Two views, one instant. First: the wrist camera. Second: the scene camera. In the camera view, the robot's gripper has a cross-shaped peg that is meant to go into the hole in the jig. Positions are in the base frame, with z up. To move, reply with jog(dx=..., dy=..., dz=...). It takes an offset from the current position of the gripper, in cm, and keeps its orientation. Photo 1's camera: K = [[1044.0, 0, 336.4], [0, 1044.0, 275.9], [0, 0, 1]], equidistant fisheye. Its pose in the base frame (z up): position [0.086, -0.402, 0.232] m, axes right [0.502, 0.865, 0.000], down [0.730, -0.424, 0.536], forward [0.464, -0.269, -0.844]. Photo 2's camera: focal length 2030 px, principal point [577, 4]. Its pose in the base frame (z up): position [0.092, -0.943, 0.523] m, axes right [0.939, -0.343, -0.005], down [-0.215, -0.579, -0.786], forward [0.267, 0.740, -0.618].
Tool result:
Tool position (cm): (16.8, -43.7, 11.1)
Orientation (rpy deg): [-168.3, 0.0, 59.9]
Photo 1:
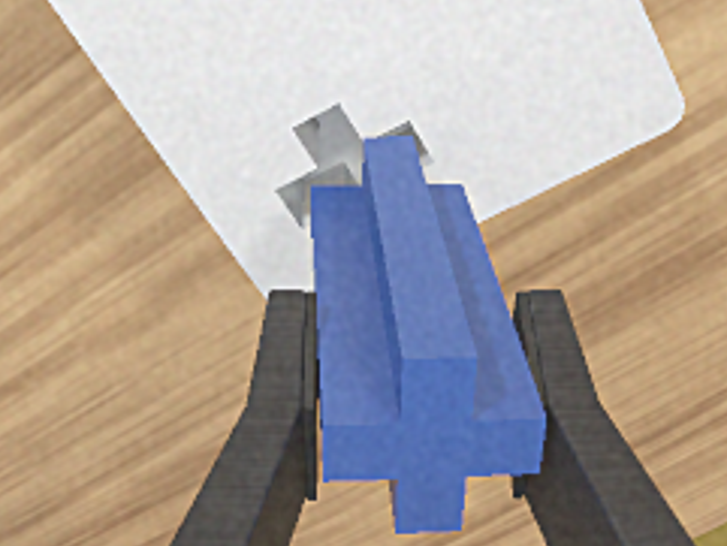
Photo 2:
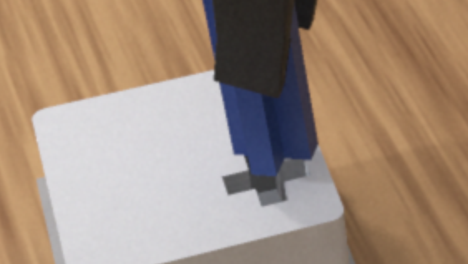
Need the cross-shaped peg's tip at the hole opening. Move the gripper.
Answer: jog(dx=-0.5, dy=-0.4, dz=-0.7)
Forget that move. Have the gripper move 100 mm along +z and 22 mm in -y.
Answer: jog(dx=0.0, dy=-2.2, dz=10.0)
